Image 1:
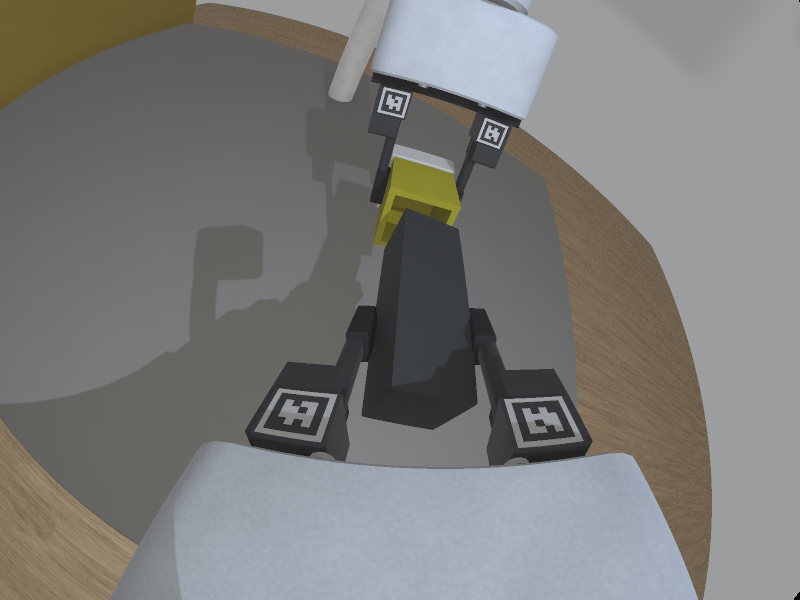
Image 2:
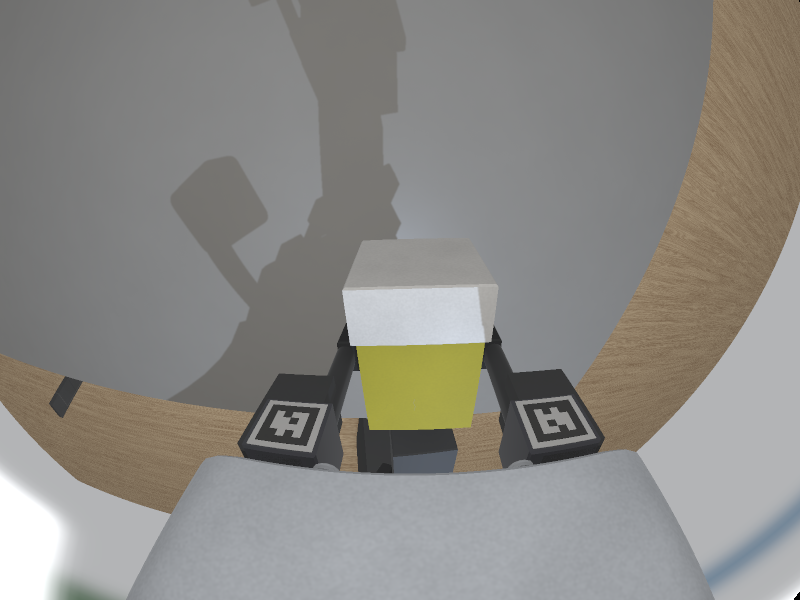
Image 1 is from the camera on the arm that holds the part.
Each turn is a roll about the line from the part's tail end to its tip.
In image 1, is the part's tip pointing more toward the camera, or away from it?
Away

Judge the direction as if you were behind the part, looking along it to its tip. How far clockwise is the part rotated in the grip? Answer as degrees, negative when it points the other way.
+25
